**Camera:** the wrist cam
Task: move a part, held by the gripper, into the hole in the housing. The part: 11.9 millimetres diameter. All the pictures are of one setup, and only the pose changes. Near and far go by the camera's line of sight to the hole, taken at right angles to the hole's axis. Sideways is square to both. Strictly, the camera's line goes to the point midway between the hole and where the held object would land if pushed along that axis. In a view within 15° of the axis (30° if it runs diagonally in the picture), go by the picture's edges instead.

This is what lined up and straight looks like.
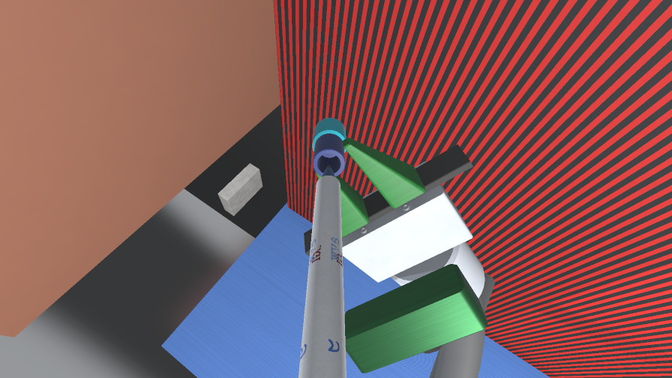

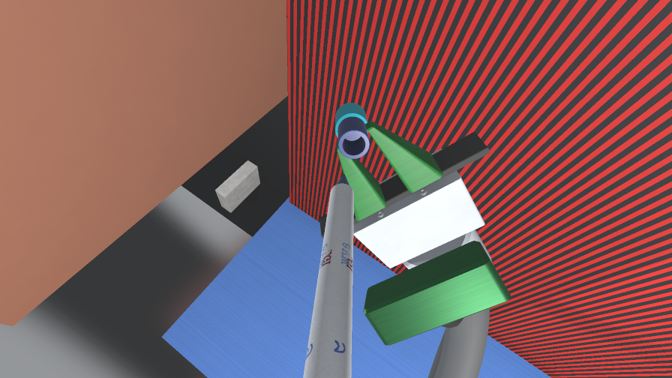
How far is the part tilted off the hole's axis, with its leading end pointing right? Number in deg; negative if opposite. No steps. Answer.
+3
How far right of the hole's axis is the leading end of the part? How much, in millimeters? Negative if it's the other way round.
-7.2
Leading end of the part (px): (343, 174)

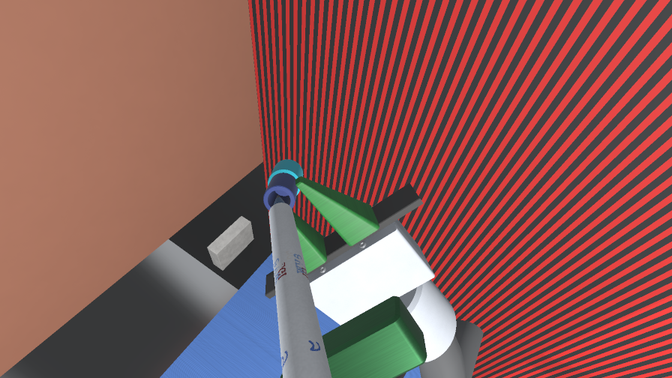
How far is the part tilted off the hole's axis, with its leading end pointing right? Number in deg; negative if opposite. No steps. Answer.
-11
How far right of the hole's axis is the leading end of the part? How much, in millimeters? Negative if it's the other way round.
-1.3
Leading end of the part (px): (278, 196)

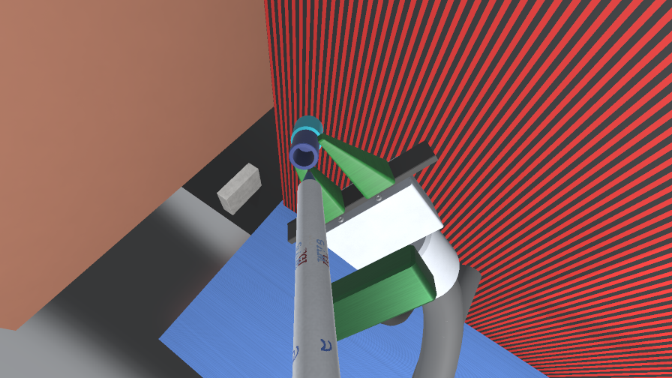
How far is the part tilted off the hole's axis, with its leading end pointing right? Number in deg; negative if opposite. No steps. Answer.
-5
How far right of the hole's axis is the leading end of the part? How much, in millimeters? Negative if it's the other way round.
+4.3
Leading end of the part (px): (308, 170)

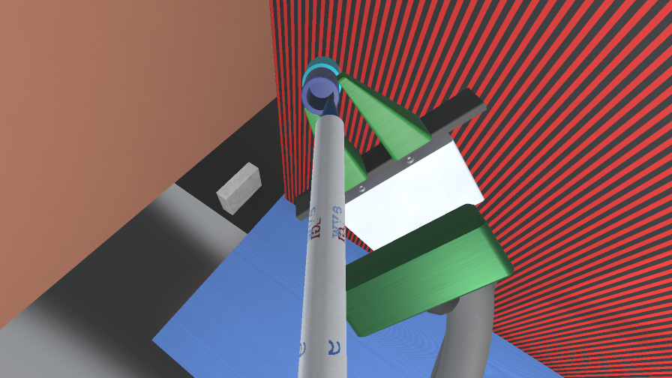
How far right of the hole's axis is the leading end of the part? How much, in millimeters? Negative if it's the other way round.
+4.8
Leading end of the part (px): (330, 95)

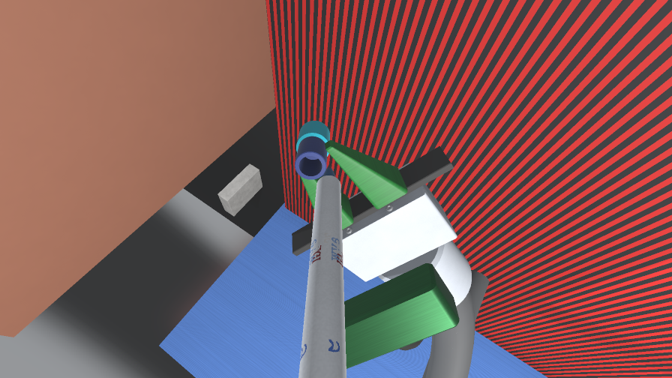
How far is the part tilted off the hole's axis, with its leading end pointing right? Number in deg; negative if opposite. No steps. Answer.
0
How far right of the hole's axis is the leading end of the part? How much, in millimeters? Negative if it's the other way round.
+10.5
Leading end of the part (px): (329, 165)
